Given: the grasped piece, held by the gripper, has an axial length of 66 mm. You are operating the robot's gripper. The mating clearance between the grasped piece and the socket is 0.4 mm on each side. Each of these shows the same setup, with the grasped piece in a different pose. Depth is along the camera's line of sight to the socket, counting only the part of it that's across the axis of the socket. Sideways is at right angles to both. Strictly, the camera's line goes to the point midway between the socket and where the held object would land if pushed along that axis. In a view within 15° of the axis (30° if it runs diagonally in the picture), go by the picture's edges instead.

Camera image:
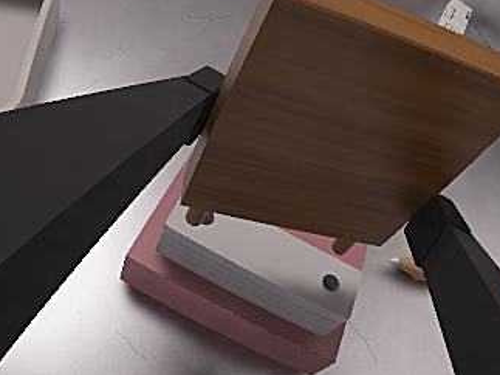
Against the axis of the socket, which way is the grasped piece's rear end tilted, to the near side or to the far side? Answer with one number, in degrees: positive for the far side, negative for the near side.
0
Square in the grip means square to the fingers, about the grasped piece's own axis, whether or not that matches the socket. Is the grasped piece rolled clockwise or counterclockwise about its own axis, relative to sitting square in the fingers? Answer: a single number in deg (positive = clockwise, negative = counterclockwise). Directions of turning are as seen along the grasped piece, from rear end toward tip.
-18
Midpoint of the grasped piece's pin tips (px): (268, 235)

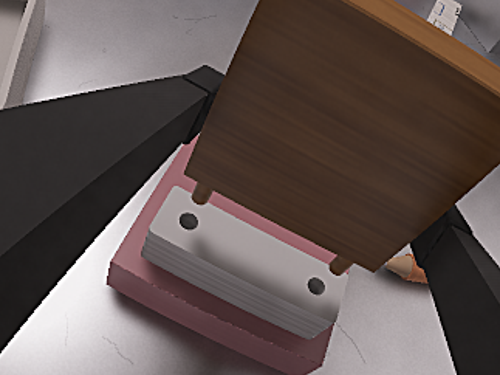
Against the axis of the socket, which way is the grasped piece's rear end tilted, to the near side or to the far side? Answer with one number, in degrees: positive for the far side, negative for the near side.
0
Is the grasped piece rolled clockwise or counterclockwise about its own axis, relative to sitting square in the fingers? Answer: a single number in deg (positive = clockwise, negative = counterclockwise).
0
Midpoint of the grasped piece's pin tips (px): (268, 235)

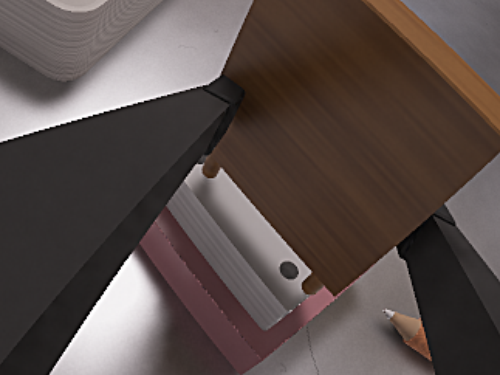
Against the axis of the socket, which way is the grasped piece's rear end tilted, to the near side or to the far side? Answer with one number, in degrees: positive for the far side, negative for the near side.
-1
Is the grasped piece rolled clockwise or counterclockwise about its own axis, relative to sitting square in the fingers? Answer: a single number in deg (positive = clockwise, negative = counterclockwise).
27
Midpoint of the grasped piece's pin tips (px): (257, 229)

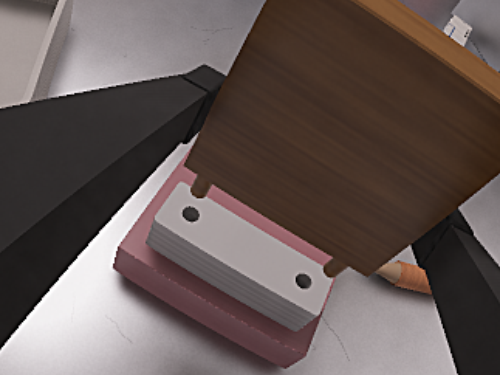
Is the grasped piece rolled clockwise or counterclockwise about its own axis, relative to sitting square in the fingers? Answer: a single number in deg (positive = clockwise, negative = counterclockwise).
3
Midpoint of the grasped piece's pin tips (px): (264, 233)

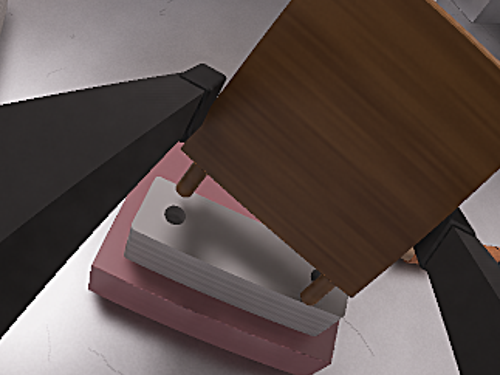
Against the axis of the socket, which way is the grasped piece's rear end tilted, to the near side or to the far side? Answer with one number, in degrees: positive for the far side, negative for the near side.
19
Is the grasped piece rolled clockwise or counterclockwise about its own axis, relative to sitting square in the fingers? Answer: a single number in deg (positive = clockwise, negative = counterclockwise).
11
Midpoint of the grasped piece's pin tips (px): (244, 247)

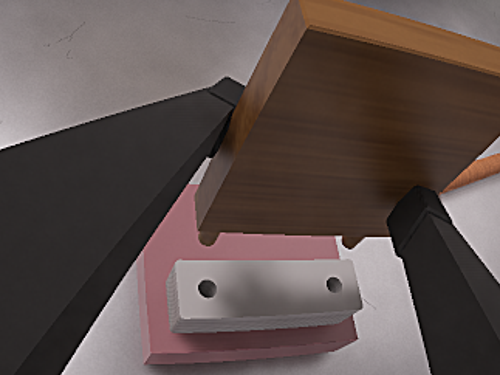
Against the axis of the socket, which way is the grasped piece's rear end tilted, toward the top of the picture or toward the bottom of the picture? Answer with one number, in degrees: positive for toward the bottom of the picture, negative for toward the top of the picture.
-3
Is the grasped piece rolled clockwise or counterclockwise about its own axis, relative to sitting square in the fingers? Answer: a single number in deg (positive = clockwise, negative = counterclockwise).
-29
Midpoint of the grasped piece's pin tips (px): (280, 241)

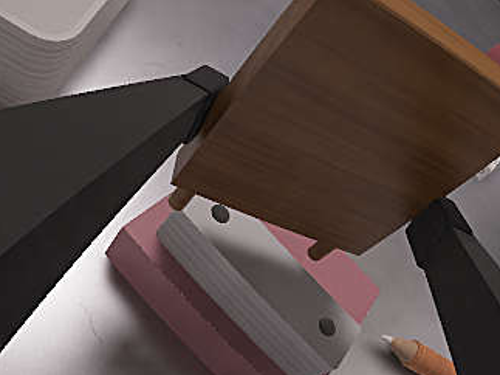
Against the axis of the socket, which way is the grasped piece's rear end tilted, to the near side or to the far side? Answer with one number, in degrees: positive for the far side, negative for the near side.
0
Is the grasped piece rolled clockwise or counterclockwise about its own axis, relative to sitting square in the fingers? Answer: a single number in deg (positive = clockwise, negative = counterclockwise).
-16
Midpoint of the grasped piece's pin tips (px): (247, 231)

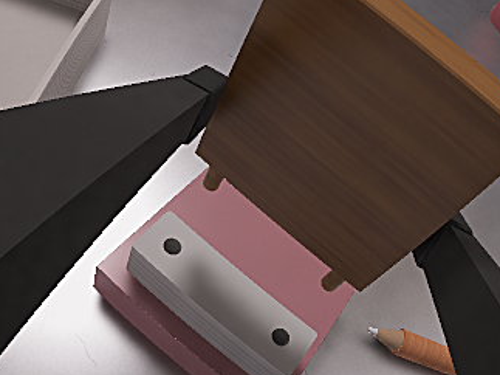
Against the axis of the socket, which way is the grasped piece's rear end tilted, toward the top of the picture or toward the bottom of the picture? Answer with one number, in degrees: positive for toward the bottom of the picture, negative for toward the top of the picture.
0
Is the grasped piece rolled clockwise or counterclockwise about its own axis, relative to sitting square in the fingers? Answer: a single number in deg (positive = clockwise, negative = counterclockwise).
16
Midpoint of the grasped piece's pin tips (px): (268, 235)
